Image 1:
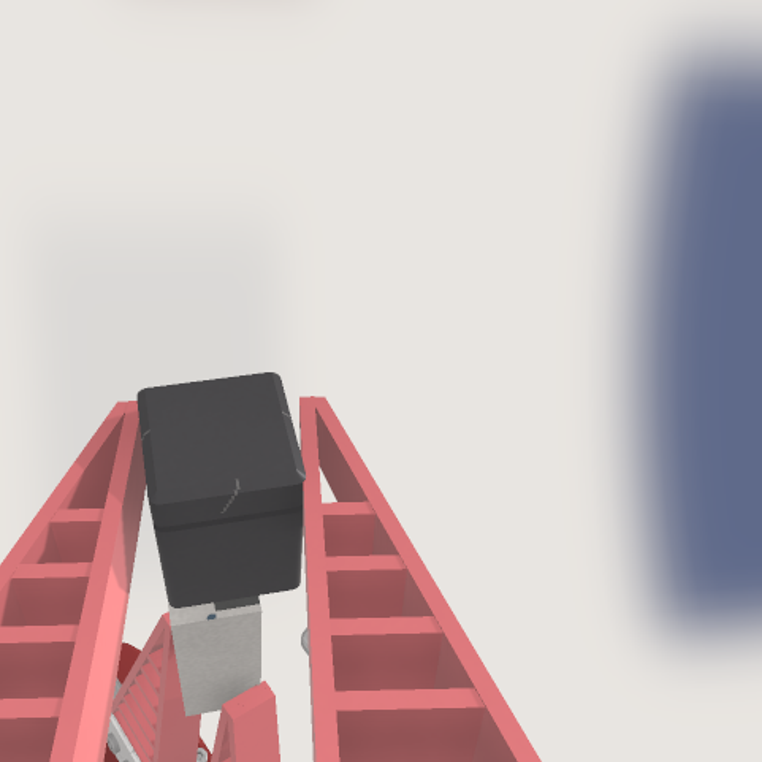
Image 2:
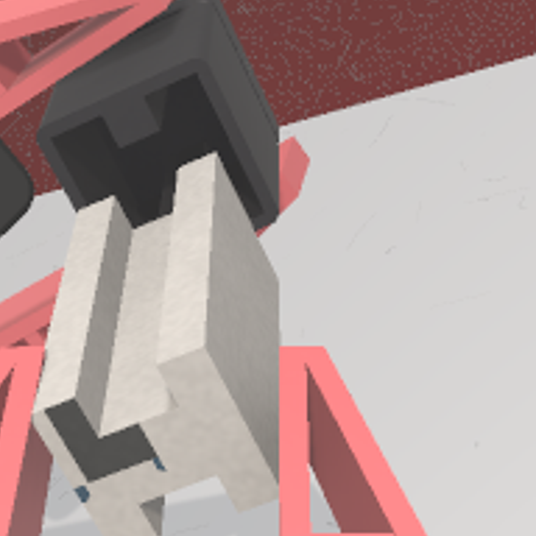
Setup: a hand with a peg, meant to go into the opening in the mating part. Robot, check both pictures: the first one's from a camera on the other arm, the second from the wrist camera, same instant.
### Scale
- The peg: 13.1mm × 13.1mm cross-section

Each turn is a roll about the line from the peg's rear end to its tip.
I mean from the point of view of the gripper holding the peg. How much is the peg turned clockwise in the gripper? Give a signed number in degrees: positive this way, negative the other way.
-23.5
